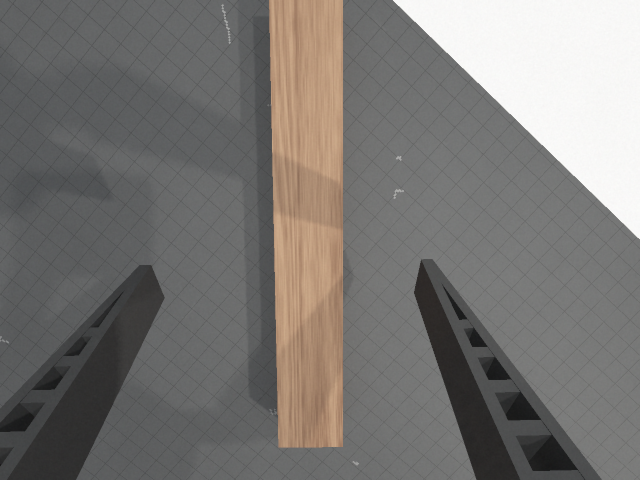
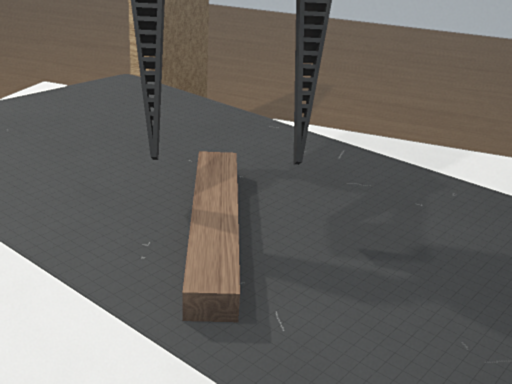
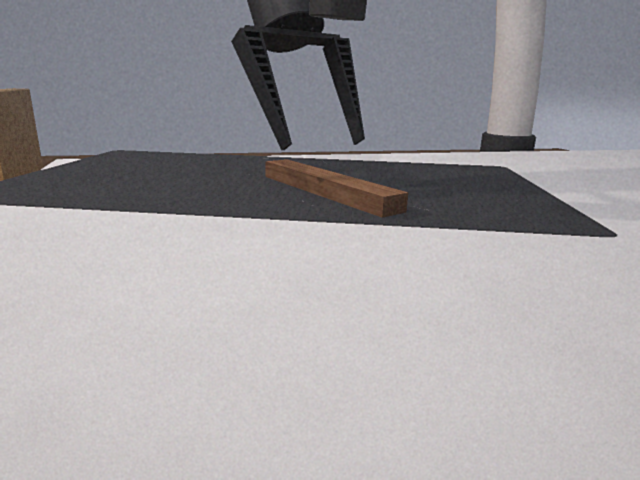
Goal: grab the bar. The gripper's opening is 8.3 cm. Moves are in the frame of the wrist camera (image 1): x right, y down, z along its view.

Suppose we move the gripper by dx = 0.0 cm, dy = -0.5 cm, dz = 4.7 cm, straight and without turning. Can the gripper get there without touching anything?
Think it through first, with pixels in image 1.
Path of the gripper's tip: [288, 279] to [297, 257]
Height above the table: 4.3 cm to -0.4 cm
After 4.0 cm, a finger hits the table at [393, 269].
Answer: No
